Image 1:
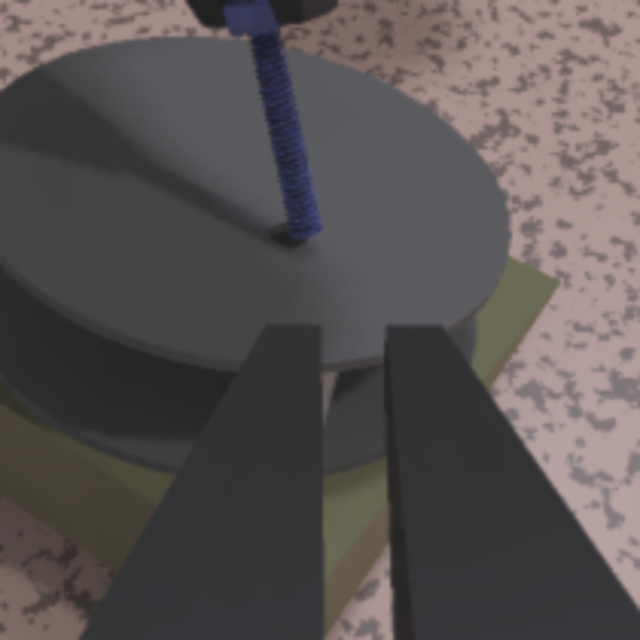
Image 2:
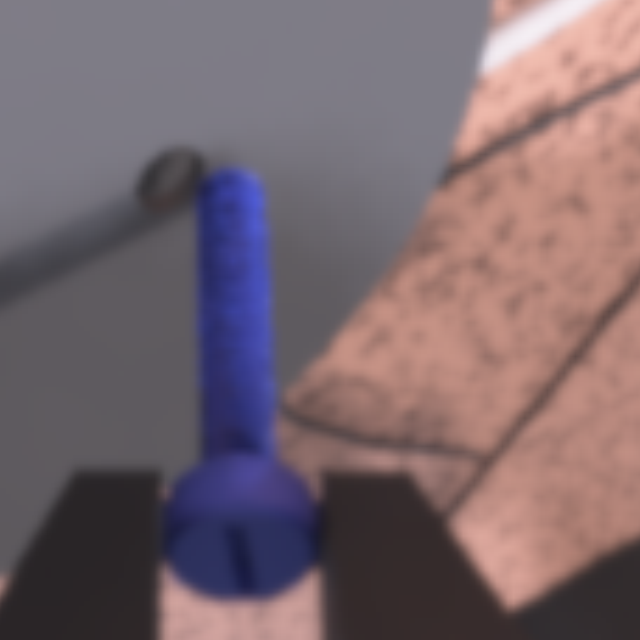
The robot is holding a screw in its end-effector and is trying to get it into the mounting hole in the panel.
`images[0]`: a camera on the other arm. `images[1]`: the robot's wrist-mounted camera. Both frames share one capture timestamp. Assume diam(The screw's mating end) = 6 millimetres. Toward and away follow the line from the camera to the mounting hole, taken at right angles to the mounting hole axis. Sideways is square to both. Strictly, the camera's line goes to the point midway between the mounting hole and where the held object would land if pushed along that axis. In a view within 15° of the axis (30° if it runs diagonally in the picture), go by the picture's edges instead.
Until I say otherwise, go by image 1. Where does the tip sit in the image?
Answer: [306, 233]
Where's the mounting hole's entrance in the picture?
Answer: [288, 234]
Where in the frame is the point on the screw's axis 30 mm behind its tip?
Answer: [270, 64]
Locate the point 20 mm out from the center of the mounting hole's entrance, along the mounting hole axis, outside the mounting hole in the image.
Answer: [308, 140]
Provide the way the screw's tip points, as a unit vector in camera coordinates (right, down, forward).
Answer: [0.20, 0.94, 0.29]
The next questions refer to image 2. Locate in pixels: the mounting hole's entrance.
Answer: [170, 179]
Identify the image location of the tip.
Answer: [230, 192]
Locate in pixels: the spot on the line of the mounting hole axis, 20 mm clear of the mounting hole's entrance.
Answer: [288, 319]
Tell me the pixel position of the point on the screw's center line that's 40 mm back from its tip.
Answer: [240, 547]
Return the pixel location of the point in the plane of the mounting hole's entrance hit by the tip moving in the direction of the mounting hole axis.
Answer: [211, 171]
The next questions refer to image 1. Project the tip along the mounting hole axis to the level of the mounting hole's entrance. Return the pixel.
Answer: [303, 247]
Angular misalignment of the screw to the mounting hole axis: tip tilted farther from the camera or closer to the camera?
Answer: closer
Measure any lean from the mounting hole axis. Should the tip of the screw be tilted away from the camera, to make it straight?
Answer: Yes
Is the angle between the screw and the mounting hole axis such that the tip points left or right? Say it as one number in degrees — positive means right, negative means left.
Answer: +23
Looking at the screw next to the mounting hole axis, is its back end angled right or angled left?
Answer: left
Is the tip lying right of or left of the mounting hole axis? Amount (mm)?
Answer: right, 3 mm
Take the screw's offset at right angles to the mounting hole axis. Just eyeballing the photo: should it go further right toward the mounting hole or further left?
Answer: It should go further left.
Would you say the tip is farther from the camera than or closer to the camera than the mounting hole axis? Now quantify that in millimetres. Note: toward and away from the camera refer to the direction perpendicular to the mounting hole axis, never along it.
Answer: closer, 3 mm
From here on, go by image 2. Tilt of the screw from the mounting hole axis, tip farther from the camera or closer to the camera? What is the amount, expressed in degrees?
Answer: farther, 16°
